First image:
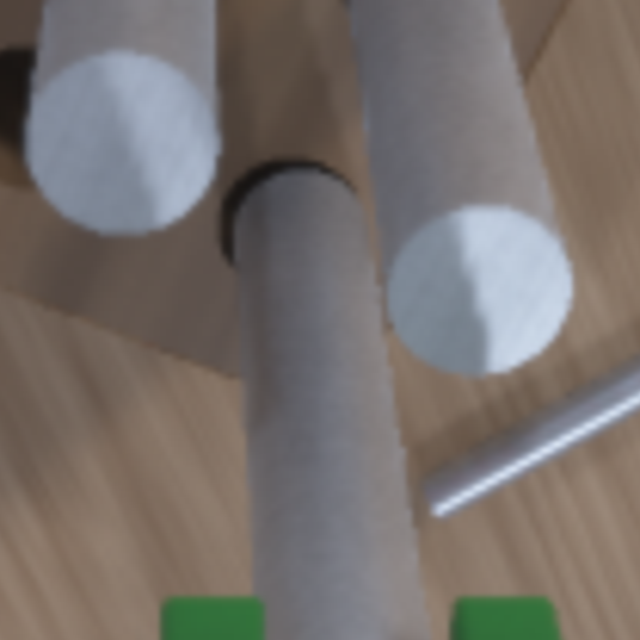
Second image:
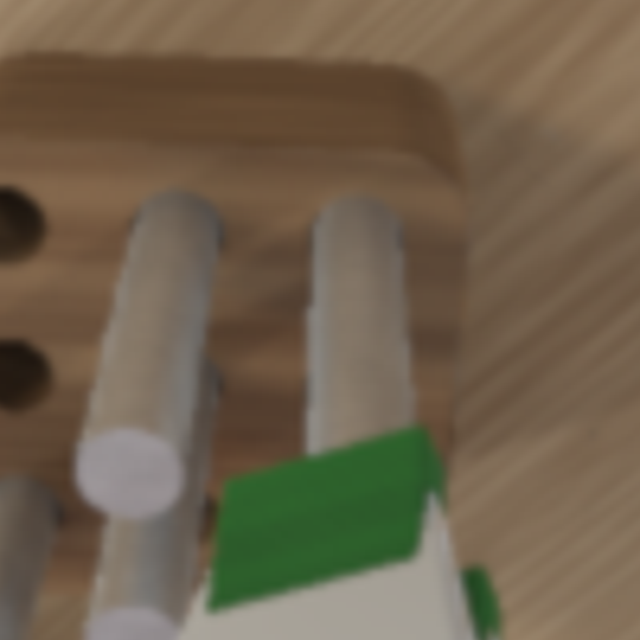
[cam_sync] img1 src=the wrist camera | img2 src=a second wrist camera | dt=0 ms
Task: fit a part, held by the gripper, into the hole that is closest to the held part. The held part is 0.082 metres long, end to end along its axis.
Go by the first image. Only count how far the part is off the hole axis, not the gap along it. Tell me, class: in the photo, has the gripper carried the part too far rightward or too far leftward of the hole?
It has carried it too far rightward.
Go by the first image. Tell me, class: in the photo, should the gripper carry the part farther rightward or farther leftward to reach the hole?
It should carry it farther leftward.
